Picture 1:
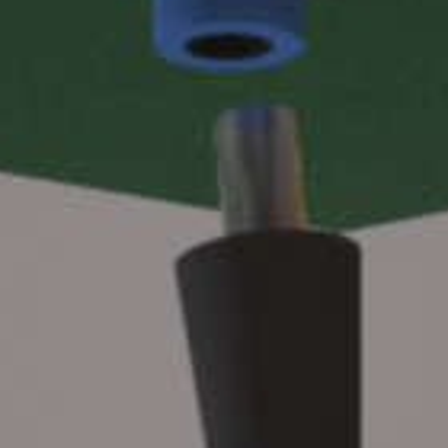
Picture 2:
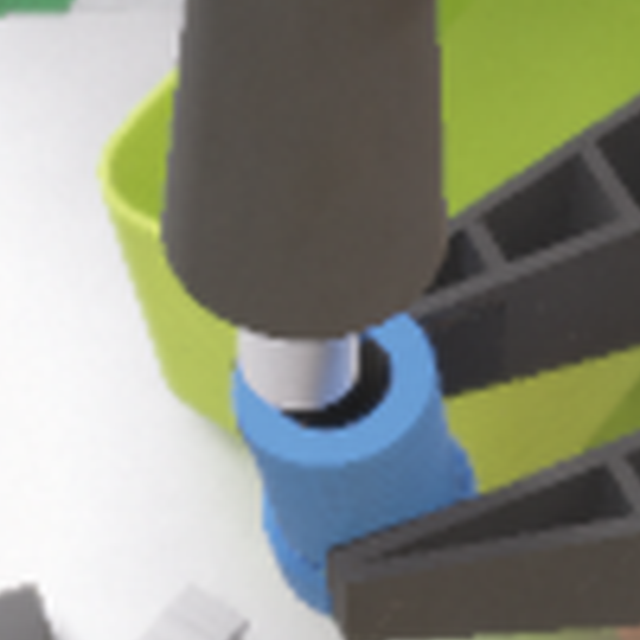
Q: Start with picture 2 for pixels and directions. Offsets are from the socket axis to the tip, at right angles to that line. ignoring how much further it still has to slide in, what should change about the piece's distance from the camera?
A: make it farther
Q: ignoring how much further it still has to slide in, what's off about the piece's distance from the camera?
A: it's too close
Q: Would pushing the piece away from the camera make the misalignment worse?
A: No
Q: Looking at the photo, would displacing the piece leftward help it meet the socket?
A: No
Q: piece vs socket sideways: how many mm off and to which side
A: 2.5 mm, left
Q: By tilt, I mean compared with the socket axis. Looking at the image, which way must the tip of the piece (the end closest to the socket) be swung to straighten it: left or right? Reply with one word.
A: right
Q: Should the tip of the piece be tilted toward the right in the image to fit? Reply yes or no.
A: yes
